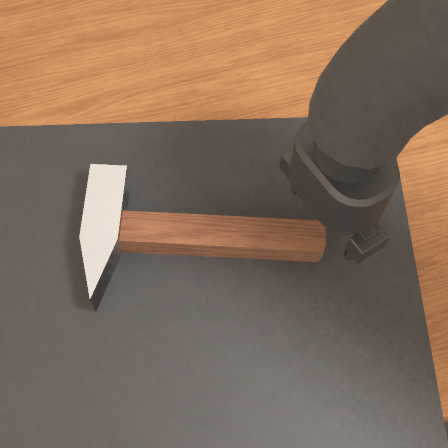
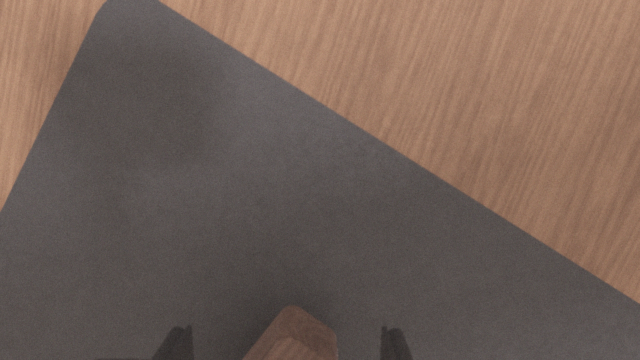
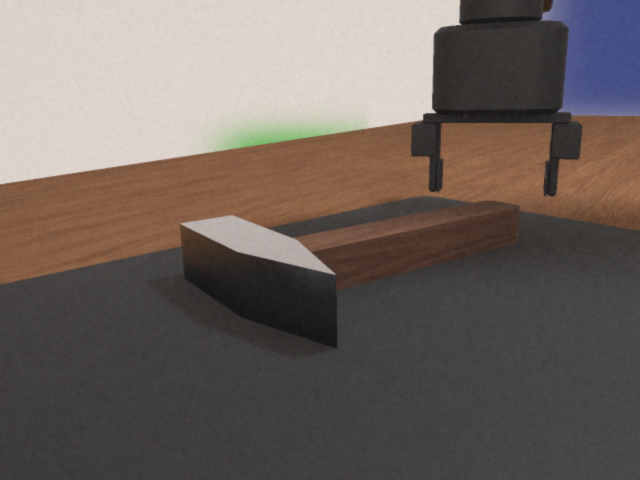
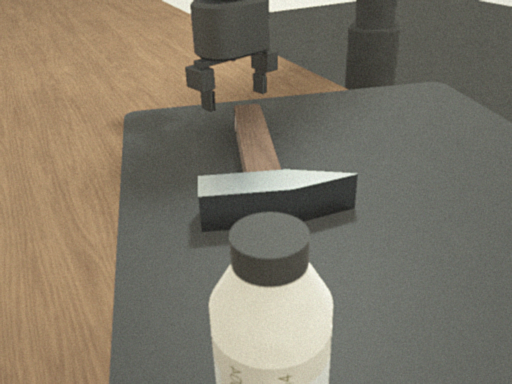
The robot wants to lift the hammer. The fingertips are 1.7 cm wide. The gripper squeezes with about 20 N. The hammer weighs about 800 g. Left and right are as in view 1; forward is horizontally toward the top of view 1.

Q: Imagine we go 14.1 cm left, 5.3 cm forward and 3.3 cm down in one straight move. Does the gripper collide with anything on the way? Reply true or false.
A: true
